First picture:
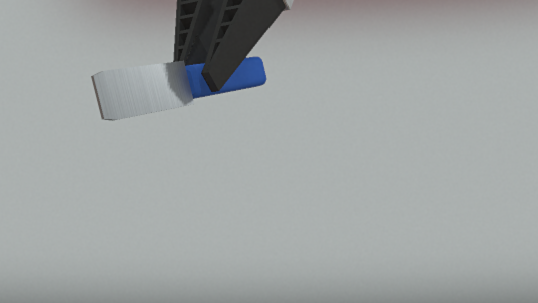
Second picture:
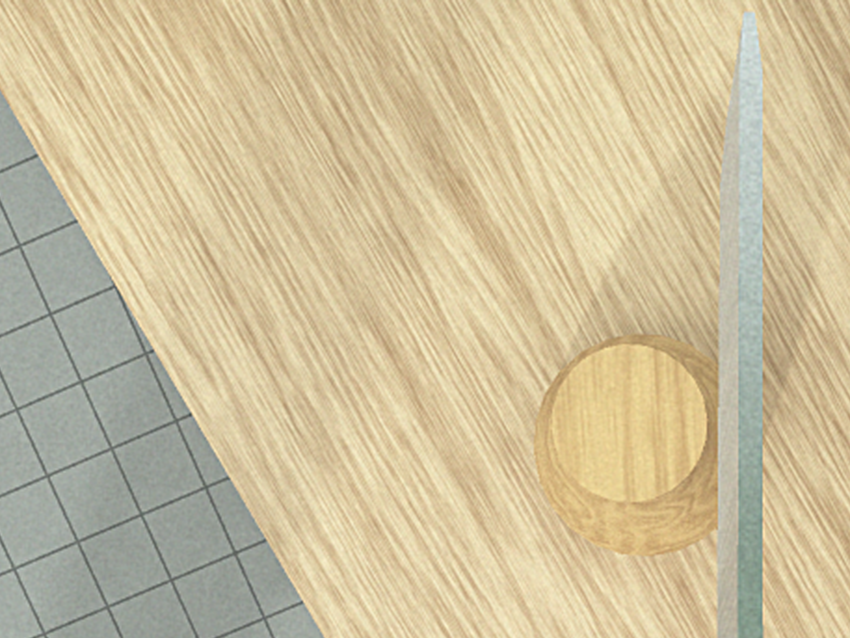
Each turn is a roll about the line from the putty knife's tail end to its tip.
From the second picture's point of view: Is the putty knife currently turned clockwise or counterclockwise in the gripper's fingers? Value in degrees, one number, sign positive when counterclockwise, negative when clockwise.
-4
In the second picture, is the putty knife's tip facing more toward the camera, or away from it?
Away
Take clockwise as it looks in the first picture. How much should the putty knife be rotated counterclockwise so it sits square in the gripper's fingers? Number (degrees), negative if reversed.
-4
